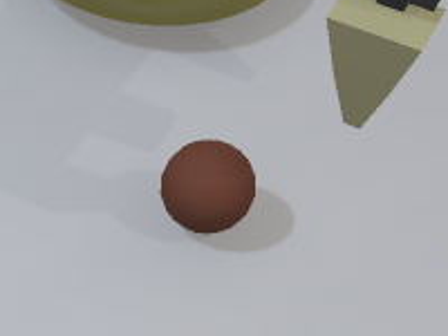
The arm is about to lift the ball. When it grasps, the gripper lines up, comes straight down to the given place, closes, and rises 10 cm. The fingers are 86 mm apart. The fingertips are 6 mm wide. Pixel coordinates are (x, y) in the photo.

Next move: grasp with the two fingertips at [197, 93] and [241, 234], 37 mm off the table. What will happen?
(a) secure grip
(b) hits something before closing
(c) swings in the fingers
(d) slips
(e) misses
d
